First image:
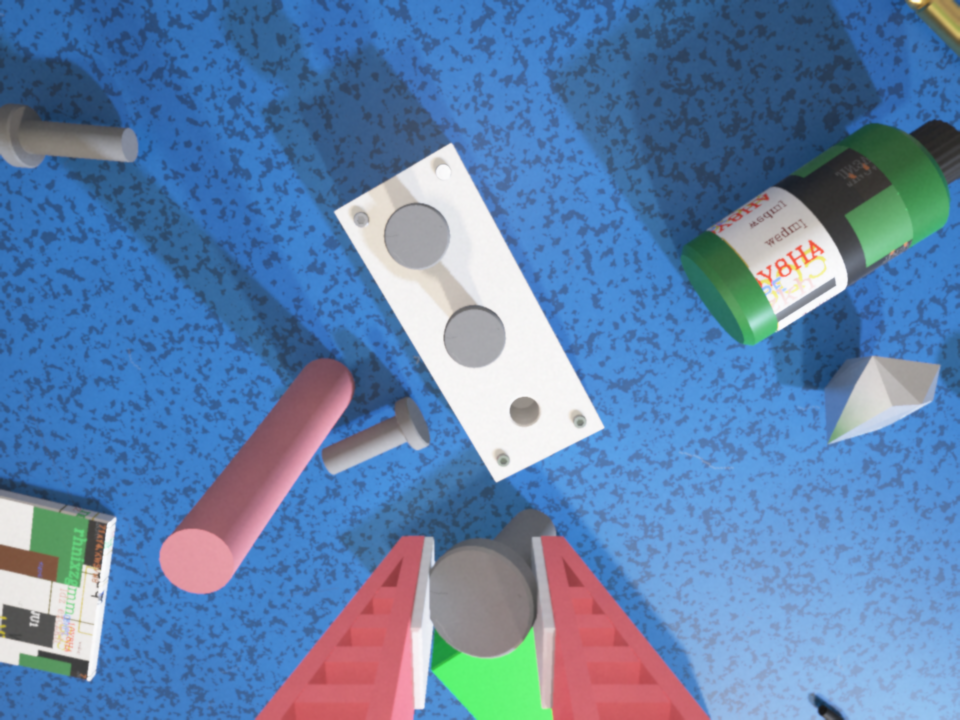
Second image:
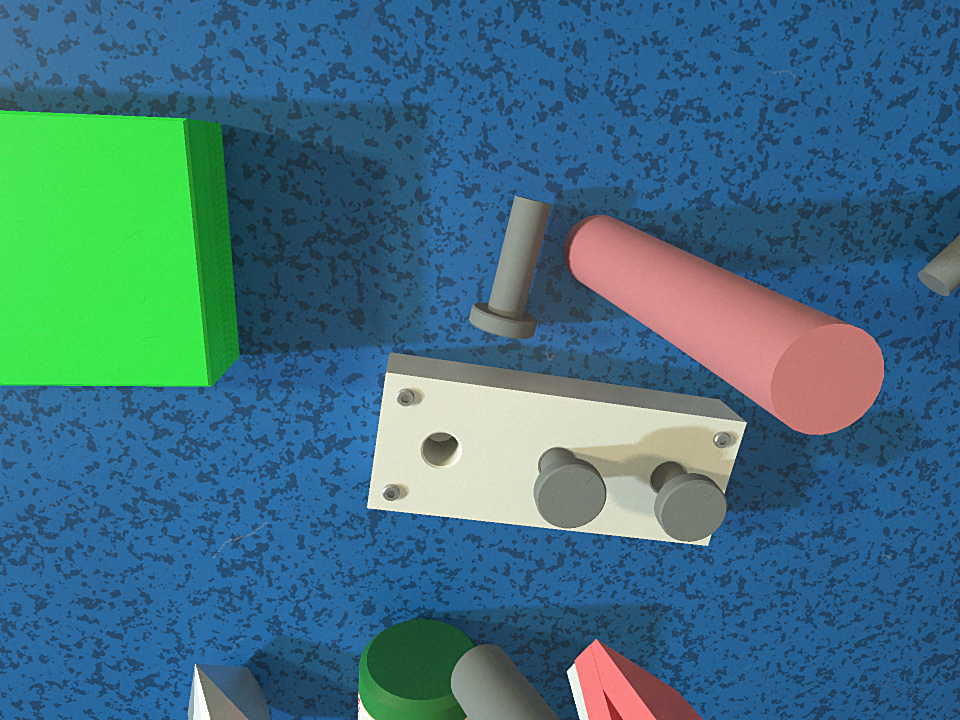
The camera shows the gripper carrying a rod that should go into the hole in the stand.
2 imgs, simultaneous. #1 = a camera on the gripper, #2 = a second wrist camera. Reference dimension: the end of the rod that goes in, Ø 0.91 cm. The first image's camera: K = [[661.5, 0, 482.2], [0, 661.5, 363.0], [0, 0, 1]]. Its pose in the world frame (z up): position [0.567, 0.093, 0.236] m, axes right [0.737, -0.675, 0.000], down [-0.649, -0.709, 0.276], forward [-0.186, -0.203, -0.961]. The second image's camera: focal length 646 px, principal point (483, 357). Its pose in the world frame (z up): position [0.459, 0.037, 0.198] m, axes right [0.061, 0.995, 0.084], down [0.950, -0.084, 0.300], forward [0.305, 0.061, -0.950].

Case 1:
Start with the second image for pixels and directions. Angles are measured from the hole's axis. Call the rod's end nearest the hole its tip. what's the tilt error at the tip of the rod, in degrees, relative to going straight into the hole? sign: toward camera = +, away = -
-7.3°
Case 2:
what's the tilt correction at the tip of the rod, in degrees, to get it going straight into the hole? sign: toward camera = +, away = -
+7.3°
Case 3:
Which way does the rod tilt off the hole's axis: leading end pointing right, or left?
left
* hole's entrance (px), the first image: (524, 411)
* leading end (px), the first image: (532, 532)
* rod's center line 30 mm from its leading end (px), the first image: (481, 597)
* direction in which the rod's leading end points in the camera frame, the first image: [0.32, -0.08, 0.94]
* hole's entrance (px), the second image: (441, 450)
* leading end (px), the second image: (480, 674)
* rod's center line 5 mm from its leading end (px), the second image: (495, 695)
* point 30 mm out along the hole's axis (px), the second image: (444, 513)
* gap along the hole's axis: 74.4 mm
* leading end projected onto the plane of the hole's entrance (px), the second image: (457, 447)
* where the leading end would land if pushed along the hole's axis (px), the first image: (514, 402)
